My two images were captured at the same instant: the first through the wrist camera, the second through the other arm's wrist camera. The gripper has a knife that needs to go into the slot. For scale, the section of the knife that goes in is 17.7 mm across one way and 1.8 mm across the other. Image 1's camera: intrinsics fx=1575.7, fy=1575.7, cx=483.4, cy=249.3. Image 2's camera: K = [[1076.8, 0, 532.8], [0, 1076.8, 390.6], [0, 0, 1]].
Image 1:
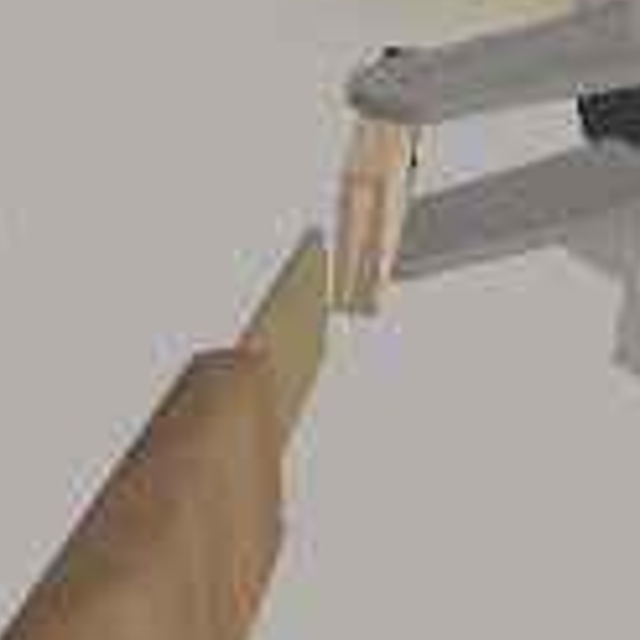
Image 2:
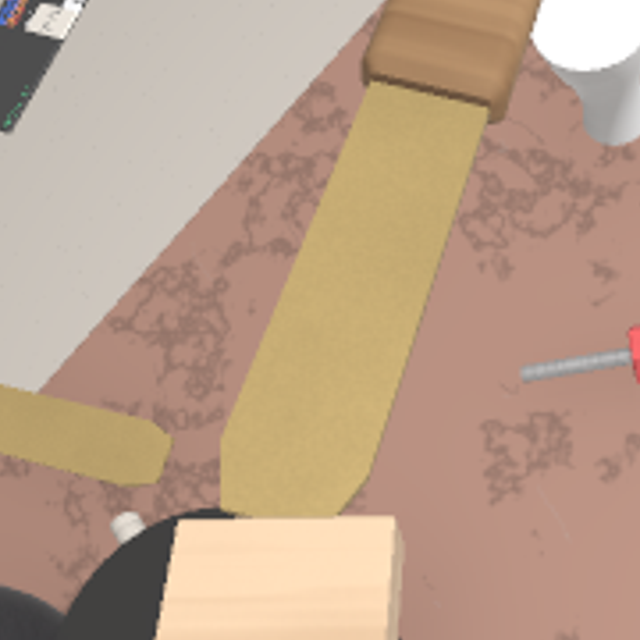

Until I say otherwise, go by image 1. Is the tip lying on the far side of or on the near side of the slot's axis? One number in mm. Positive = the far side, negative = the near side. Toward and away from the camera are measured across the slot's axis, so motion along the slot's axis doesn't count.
4.7
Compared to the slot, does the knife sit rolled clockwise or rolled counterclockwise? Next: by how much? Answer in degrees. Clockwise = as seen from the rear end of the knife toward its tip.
counterclockwise, 8.0°
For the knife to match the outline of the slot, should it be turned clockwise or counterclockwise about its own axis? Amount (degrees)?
clockwise, 8.0°
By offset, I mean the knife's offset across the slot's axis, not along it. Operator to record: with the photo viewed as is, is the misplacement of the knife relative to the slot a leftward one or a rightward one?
Leftward
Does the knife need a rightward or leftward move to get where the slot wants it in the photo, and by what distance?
Rightward, 3.5 mm
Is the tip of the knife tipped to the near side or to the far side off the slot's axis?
far side
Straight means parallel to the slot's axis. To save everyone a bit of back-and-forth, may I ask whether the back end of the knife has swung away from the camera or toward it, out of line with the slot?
Toward
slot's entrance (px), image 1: (360, 245)
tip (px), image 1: (324, 275)
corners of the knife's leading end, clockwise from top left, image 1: (319, 235), (325, 235), (329, 315), (323, 315)
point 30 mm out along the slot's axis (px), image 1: (329, 350)
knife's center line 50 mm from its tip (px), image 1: (267, 389)
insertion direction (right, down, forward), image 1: [0.06, -0.44, 0.90]
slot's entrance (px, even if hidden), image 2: (293, 529)
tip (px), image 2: (271, 522)
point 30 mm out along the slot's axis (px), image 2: (322, 306)
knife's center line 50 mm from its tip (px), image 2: (394, 193)
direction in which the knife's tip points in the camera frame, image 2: [-0.21, 0.84, -0.50]
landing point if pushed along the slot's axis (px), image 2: (268, 546)
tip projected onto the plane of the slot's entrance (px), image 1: (327, 266)
